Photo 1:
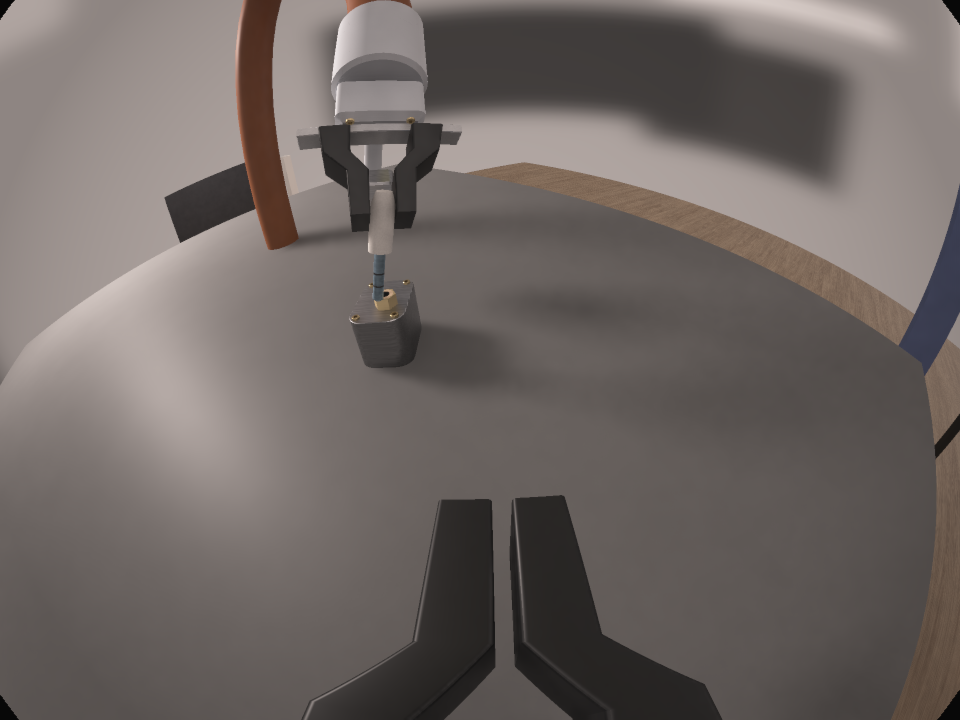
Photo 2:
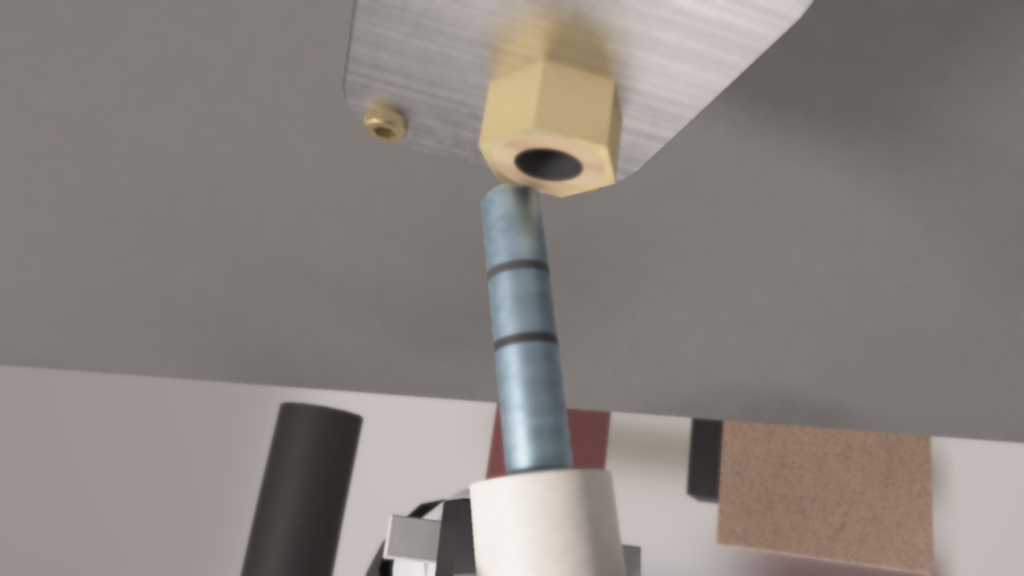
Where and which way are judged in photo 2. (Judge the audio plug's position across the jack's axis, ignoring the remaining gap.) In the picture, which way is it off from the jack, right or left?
left
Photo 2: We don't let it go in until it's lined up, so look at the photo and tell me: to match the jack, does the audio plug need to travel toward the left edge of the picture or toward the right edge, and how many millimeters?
Toward the right edge, 3.5 mm
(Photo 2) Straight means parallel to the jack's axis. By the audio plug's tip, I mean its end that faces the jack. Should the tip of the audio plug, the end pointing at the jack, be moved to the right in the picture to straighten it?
Yes
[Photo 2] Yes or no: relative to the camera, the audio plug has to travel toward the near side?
Yes
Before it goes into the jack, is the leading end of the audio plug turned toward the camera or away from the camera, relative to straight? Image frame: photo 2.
away
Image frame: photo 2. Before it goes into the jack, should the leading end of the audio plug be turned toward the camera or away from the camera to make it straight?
toward
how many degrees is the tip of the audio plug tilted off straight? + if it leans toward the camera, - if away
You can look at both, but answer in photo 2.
-2°
